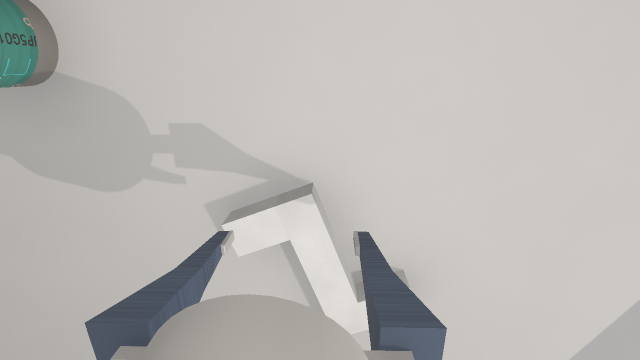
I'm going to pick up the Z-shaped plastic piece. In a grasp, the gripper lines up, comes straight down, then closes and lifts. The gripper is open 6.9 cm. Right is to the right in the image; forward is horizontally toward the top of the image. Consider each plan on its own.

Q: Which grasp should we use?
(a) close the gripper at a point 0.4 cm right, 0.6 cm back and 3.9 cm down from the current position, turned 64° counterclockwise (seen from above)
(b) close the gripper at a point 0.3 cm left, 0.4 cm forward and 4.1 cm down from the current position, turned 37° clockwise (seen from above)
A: (a)
